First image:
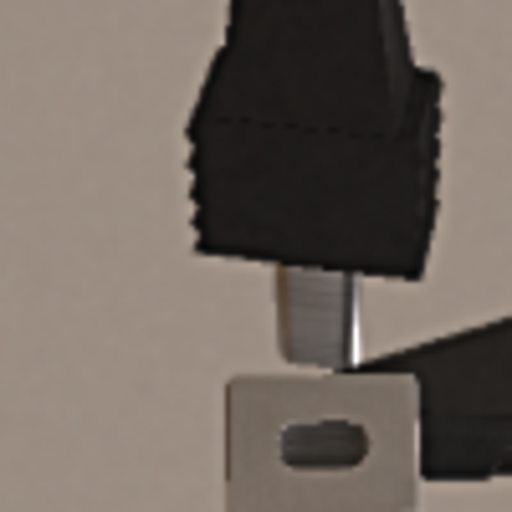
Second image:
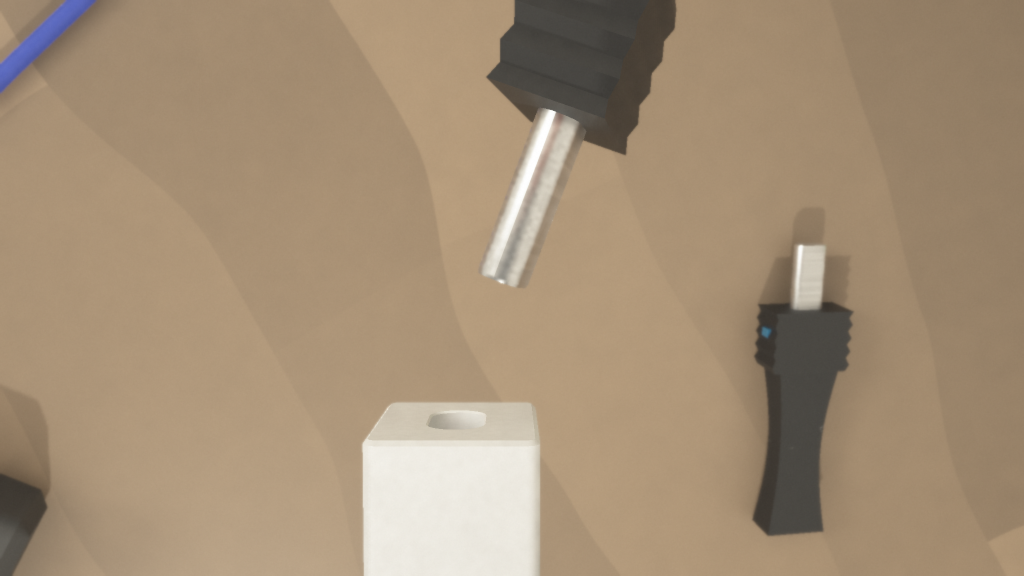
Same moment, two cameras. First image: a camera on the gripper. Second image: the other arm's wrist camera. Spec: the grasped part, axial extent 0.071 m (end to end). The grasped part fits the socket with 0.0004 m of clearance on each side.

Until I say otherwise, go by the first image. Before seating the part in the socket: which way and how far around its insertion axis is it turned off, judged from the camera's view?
clockwise 12.4°
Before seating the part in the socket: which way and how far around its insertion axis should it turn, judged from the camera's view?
counterclockwise 12.4°
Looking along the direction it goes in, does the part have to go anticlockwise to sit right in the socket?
Yes
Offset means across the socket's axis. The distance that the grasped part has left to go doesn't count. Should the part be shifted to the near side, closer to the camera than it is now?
Yes
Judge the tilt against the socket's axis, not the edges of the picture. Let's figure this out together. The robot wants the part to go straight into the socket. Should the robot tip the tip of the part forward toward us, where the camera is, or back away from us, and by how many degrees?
Back away from us, 20.7 degrees.
